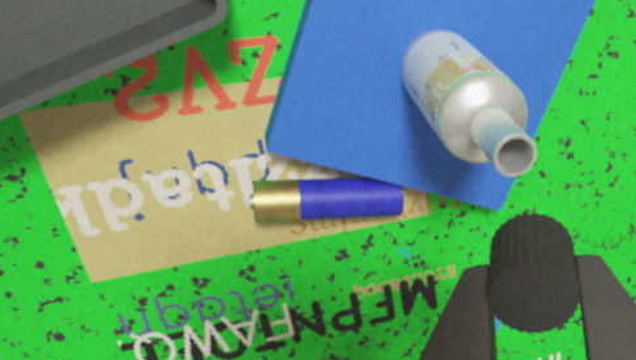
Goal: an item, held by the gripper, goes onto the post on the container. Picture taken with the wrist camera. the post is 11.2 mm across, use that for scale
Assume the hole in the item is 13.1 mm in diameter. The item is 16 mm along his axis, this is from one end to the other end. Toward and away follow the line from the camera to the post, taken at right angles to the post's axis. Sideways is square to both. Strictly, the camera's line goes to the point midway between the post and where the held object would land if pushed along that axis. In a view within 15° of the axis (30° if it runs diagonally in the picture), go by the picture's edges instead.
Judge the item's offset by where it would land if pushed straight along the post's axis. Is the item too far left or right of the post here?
left
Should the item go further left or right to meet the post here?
right
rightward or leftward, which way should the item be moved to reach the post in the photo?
rightward
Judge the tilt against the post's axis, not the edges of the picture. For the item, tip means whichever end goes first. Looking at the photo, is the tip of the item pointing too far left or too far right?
It's pointing too far right.
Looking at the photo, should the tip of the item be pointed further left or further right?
It should be pointed further left.
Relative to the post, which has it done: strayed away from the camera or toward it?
away
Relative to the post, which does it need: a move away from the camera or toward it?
toward
